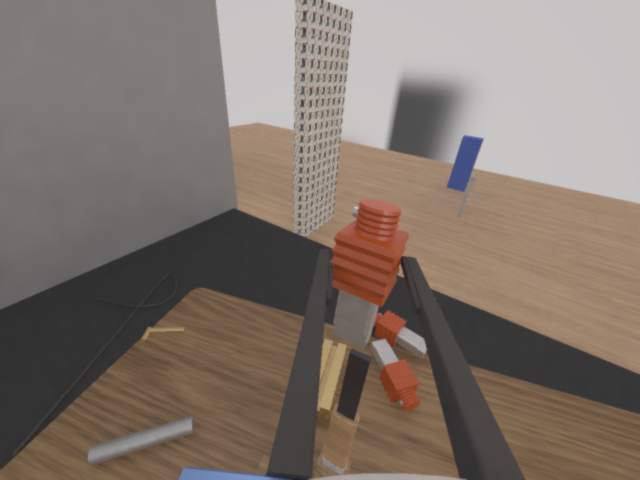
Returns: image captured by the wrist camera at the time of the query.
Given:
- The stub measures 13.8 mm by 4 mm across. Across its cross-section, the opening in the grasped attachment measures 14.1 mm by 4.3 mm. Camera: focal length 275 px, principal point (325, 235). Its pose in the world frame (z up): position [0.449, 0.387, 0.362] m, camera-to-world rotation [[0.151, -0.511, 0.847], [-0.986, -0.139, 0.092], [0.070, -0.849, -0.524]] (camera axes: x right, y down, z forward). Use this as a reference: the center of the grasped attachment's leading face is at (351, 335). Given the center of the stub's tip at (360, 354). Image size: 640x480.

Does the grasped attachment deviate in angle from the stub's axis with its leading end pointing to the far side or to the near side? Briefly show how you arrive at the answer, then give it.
Leading end at (351, 335)
50 mm back along its center line: (366, 268)
If it were straight, that would be at (365, 269)
The difference has a component of 1.9 px to the far side
At about 0.95 px/mm, that's 1.9 / 0.95 = 2.0 mm
Its back end leans asin(2.0 / 50) = 2° that way, so its leading end points to the near side
Answer: Near side
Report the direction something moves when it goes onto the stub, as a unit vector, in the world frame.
[-0.09, 0.03, -1.00]
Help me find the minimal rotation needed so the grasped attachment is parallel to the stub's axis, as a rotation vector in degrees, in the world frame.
[-1, -2, 0]
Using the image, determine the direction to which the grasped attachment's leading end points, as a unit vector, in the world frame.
[-0.13, 0.04, -0.99]
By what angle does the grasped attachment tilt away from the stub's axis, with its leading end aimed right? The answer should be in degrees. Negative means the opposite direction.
0
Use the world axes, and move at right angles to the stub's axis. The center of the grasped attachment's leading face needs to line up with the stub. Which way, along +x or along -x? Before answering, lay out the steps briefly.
Move right ≈ 8.5 mm, along [-0.13, -0.99, -0.02]
Move to the far side ≈ -3.4 mm, along [0.99, -0.13, -0.09]
x: 8.5 × -0.13 + -3.4 × 0.99 = -4.5 mm
Answer: -x
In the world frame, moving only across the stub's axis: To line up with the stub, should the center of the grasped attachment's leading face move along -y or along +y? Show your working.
Move right ≈ 8.5 mm, along [-0.13, -0.99, -0.02]
Move to the far side ≈ -3.4 mm, along [0.99, -0.13, -0.09]
y: 8.5 × -0.99 + -3.4 × -0.13 = -8.0 mm
Answer: -y
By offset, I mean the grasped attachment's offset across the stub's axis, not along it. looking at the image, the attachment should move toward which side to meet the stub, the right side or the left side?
the right side
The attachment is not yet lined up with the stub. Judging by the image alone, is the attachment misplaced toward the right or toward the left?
Toward the left
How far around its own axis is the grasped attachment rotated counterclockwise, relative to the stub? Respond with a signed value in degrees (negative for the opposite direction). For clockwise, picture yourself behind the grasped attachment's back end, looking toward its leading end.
-2
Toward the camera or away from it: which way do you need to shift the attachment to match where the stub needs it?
Toward
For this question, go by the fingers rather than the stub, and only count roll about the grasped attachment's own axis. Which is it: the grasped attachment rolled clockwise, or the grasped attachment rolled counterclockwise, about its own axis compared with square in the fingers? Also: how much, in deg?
25° clockwise
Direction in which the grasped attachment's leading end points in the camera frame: [-0.13, 0.90, 0.41]
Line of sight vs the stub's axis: 42°
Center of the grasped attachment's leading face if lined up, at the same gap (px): (363, 343)
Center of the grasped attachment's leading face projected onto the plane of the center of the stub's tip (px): (348, 346)
